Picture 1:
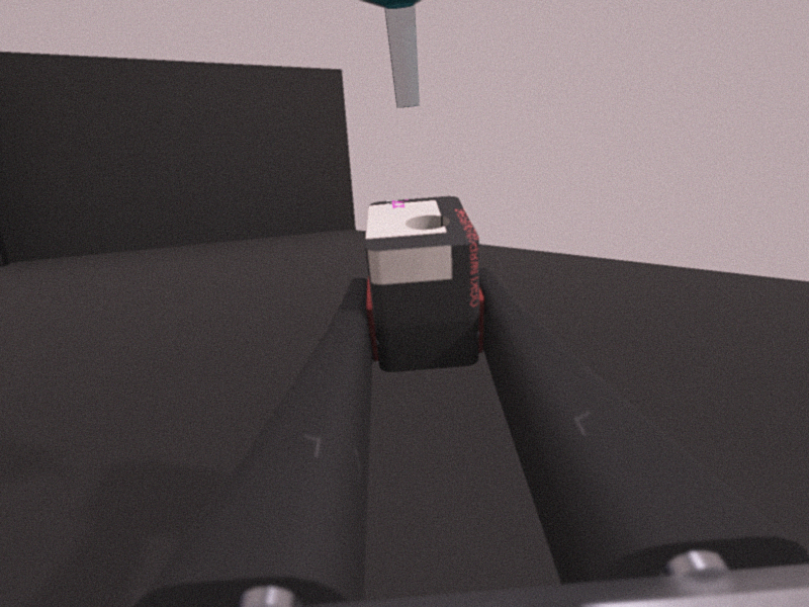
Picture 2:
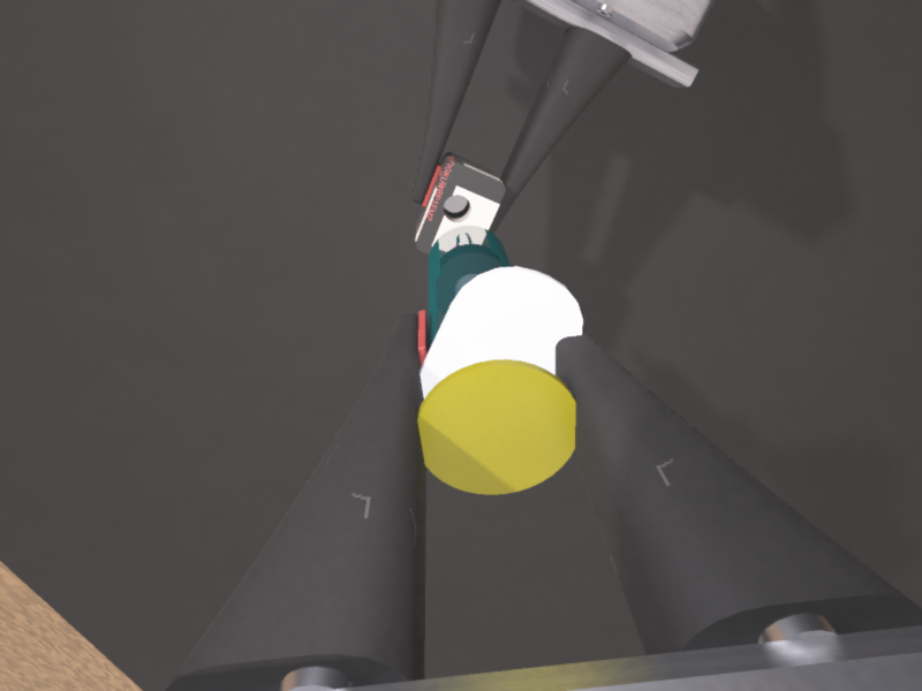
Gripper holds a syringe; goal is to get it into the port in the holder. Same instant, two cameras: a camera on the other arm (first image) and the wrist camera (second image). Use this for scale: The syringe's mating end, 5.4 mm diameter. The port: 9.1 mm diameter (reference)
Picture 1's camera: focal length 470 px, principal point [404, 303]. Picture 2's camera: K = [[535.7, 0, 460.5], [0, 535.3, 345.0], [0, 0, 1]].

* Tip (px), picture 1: [408, 106]
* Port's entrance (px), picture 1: [427, 222]
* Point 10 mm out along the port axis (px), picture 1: [424, 172]
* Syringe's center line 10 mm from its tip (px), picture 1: [403, 46]
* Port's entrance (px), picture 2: [457, 208]
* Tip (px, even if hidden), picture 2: [463, 239]
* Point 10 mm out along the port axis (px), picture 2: [459, 215]
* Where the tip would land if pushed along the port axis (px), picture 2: [458, 222]
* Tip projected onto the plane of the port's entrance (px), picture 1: [414, 216]
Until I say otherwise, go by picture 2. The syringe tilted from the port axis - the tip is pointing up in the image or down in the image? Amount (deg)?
4° up
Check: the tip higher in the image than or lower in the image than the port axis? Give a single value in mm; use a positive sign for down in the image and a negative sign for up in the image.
4.6
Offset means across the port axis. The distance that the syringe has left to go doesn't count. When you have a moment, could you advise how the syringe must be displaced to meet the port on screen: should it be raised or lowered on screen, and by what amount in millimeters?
Raised, 4.6 mm
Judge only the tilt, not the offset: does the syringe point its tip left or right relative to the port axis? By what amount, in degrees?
1° right
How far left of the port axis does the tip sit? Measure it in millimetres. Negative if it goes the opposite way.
-0.5
